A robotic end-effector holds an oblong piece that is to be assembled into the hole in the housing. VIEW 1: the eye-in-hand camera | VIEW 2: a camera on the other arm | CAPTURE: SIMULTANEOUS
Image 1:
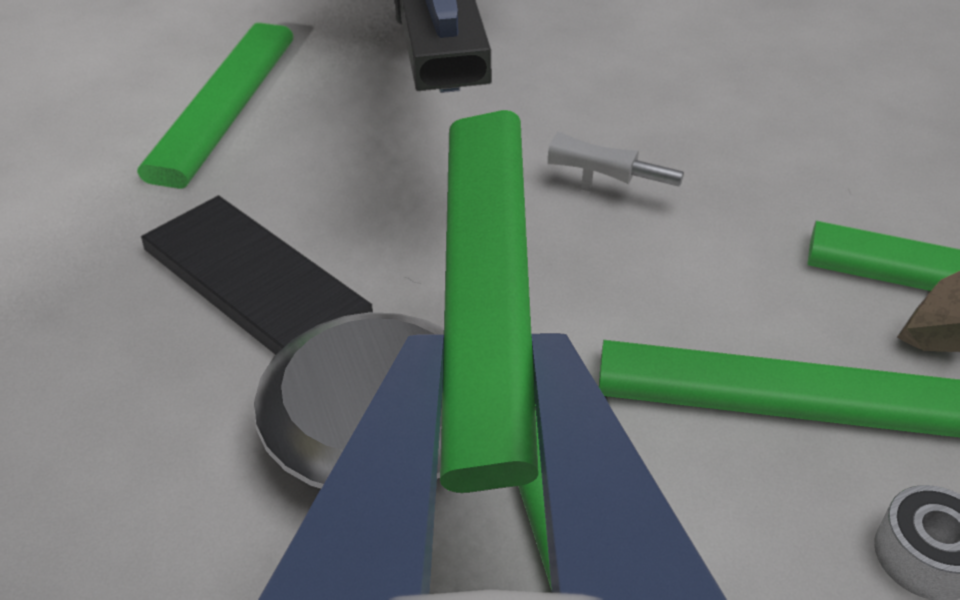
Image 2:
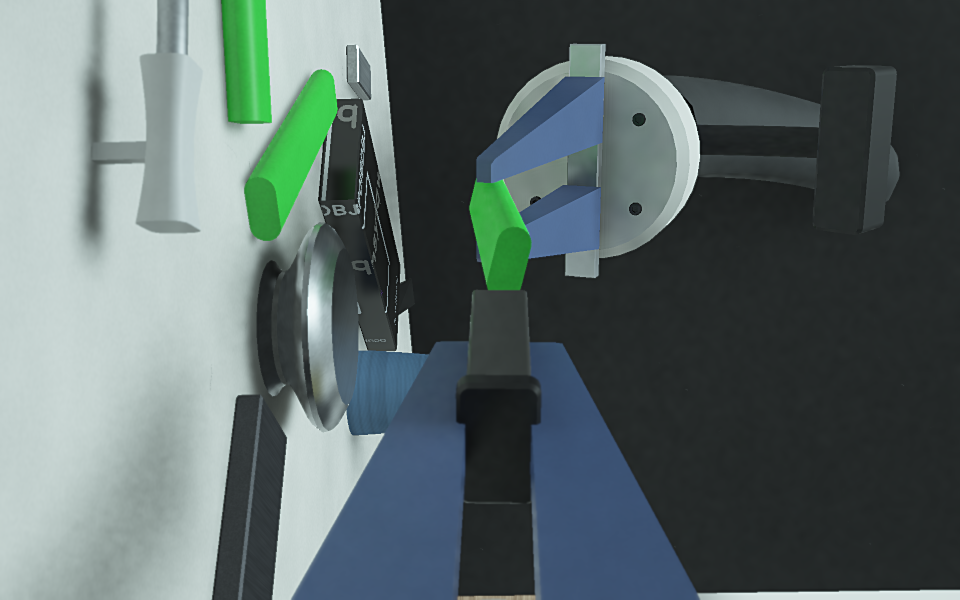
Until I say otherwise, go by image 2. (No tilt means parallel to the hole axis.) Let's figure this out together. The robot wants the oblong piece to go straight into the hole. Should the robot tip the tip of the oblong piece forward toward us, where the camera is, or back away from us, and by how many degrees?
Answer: Back away from us, 8 degrees.
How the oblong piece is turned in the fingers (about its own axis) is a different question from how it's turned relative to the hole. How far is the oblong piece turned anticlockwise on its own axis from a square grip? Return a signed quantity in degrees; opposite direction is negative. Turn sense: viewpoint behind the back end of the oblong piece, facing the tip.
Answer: 14
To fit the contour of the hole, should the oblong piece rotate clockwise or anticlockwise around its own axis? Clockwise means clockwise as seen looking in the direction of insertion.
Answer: clockwise
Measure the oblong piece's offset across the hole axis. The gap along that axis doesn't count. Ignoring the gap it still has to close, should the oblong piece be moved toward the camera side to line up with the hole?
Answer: No
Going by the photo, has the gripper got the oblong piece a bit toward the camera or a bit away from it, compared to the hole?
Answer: A bit toward the camera, 3.5 mm.
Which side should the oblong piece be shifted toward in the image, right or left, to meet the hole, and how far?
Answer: Left, 2.1 mm
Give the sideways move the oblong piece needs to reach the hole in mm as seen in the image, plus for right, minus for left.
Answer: -2.1 mm
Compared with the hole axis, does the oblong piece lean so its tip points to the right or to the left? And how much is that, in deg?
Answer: right, 4 deg
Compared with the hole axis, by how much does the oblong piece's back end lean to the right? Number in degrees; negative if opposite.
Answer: -4
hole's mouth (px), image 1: [453, 70]
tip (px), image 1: [484, 127]
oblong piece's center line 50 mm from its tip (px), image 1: [486, 283]
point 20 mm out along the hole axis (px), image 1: [464, 113]
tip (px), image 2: [509, 263]
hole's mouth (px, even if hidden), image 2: [499, 335]
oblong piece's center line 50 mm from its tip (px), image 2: [494, 221]
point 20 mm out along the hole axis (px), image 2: [499, 295]
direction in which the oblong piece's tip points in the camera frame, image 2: [0.05, 0.26, -0.96]
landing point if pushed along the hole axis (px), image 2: [509, 319]
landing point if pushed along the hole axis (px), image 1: [466, 62]
